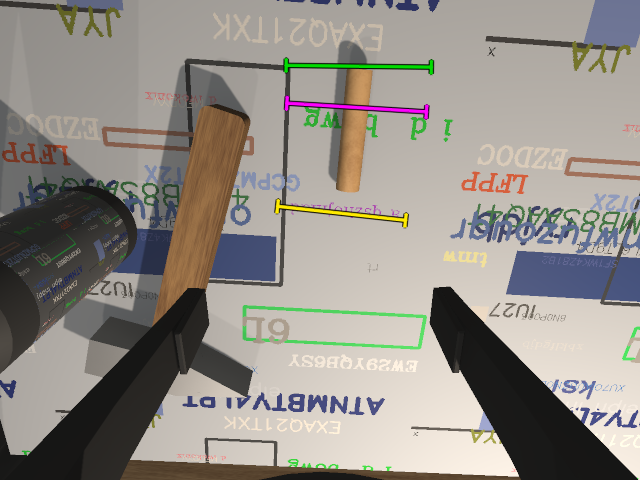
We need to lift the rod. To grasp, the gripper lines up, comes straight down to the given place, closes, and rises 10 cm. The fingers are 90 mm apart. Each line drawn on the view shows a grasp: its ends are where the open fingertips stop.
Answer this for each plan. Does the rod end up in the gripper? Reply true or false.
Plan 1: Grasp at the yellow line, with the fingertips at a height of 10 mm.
false
